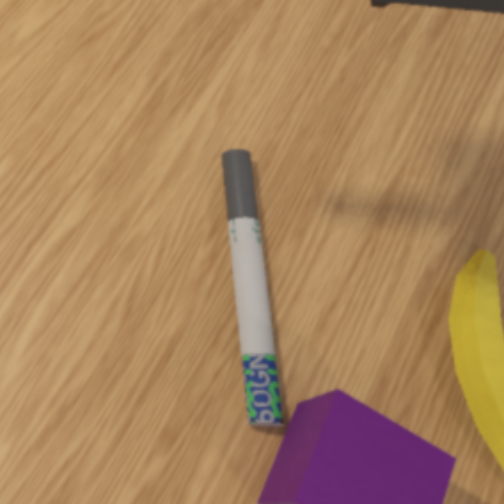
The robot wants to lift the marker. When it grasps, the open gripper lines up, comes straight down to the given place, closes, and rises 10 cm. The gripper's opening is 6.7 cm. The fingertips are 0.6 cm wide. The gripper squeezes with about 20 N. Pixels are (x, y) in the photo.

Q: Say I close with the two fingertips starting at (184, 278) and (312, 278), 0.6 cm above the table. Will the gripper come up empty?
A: No
